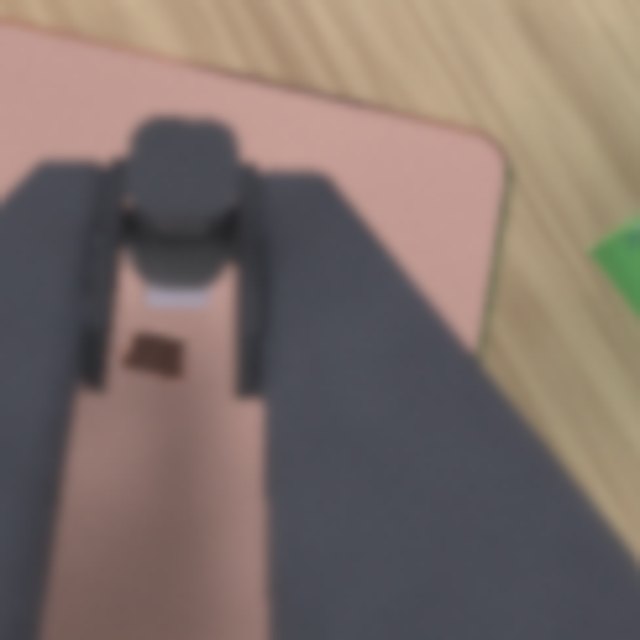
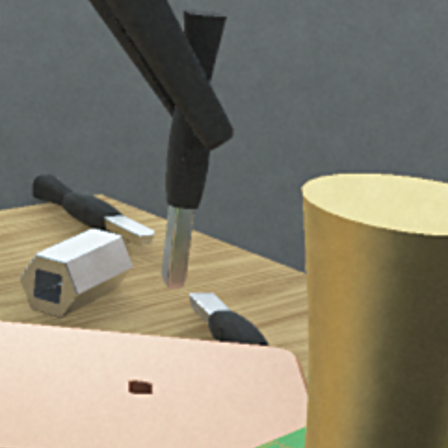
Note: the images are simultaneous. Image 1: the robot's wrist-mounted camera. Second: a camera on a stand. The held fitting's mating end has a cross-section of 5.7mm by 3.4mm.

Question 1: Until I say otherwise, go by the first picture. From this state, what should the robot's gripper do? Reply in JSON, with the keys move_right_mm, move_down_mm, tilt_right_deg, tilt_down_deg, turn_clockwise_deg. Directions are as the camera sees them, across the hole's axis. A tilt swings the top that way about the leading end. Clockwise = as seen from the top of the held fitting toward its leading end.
{"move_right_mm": -0.5, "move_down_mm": 3.6, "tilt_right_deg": 4, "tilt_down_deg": 2, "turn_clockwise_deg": 10}
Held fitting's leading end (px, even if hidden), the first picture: (178, 290)
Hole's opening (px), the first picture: (157, 353)
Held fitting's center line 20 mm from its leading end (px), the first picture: (179, 247)
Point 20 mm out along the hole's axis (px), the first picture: (172, 329)
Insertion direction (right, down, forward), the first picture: [-0.11, 0.34, 0.93]
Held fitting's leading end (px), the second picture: (172, 285)
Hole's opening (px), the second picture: (141, 387)
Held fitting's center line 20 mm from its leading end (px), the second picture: (186, 172)
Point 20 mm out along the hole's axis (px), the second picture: (152, 278)
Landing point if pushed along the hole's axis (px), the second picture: (161, 388)
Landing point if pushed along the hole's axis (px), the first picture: (163, 317)
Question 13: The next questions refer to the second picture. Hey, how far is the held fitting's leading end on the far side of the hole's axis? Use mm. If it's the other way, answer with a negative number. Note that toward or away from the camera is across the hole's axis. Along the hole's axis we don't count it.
1
